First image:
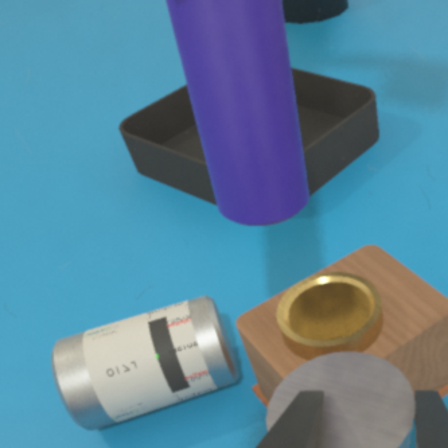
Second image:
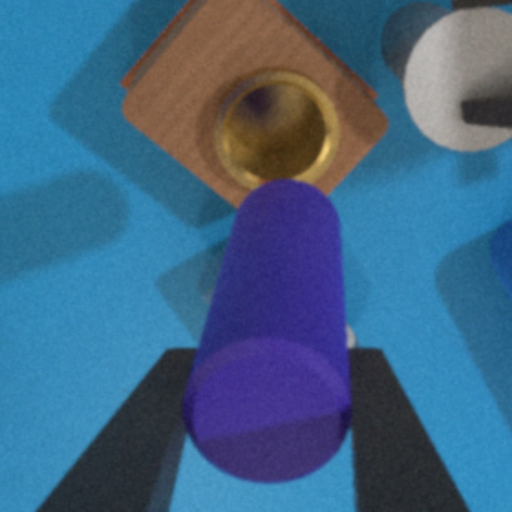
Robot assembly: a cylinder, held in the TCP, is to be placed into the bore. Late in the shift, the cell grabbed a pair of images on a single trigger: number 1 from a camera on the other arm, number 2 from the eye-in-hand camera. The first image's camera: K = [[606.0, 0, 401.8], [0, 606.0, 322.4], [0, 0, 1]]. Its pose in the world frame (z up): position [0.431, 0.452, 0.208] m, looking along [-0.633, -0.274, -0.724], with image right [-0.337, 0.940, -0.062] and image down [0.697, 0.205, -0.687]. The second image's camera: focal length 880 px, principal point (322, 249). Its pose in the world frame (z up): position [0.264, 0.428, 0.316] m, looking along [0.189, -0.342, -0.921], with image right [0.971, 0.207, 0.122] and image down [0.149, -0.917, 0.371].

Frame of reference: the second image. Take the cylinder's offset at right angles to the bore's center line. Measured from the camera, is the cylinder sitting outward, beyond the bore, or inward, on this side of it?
Outward
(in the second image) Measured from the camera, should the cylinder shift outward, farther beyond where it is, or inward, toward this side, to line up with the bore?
Inward
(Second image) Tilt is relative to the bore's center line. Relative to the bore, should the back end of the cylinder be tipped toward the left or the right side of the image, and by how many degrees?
Toward the right side, 7 degrees
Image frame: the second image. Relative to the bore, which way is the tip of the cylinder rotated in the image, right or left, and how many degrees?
Right, 7 degrees
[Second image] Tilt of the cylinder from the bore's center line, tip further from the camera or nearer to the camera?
Further
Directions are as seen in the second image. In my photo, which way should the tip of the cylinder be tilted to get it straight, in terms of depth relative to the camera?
Toward the camera
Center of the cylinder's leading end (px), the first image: (265, 206)
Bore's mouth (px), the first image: (329, 307)
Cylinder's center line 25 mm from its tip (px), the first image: (250, 129)
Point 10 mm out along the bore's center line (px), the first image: (324, 287)
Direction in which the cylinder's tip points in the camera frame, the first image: [0.03, 0.77, 0.64]
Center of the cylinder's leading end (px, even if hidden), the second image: (287, 228)
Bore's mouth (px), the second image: (277, 134)
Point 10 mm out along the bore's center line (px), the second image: (279, 143)
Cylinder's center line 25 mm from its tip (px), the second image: (283, 263)
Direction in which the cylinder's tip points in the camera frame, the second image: [0.00, -0.36, 0.93]
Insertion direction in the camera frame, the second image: [-0.12, -0.37, 0.92]
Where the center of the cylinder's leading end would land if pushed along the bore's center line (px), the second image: (275, 179)
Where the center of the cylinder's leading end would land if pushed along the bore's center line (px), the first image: (291, 303)
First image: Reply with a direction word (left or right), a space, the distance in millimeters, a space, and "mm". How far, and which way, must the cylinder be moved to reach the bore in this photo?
right 12.9 mm
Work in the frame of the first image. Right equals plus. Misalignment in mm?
-12.9 mm
